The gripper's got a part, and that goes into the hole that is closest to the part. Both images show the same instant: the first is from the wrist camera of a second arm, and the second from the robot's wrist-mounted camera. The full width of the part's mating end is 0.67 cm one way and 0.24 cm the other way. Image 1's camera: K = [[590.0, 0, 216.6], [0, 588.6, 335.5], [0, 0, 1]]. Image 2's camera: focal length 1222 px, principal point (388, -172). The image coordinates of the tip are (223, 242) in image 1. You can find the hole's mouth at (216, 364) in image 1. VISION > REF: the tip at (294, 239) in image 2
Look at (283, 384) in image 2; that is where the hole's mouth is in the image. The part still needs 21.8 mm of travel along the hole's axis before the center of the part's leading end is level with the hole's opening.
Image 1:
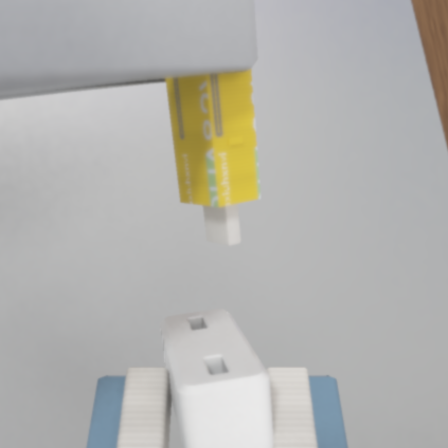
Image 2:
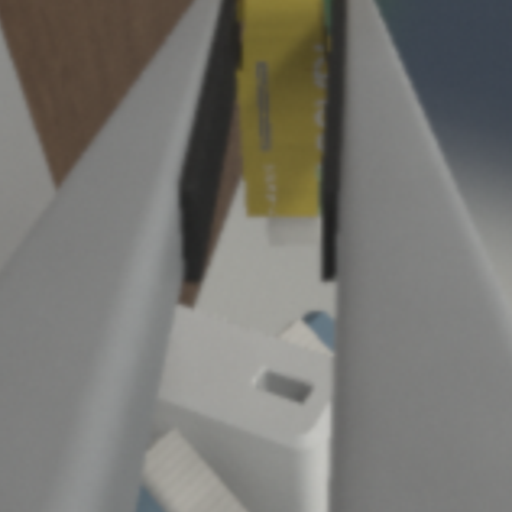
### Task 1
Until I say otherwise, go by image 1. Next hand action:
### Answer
Roll the part 24 degrees clockwise, as seen from its tail end. Move the part 3.2 mm left. Then push it straight in.

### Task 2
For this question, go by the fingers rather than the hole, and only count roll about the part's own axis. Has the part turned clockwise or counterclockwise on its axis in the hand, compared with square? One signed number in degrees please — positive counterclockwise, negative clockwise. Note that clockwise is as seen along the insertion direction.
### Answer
0

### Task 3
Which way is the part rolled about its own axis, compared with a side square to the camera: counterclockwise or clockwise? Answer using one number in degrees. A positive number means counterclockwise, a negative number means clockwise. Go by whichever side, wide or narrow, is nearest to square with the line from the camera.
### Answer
34

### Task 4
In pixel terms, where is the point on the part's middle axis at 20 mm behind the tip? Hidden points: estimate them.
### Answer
(210, 112)

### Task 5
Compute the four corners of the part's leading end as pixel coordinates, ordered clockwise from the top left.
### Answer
(206, 241), (218, 238), (241, 243), (229, 246)

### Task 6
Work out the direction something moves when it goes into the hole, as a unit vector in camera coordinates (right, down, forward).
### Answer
[0.09, 0.92, 0.37]

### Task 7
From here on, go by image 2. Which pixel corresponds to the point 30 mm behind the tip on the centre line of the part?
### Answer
(285, 38)

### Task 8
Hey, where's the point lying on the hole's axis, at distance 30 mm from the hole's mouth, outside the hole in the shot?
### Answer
(277, 200)

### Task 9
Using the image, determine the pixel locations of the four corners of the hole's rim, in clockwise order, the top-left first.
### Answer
(264, 367), (313, 384), (302, 402), (252, 384)

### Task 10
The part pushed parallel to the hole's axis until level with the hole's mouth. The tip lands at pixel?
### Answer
(297, 369)

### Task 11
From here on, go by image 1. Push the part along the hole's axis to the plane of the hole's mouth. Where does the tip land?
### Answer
(234, 362)

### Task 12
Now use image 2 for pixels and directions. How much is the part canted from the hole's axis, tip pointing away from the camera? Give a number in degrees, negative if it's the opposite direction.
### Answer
0
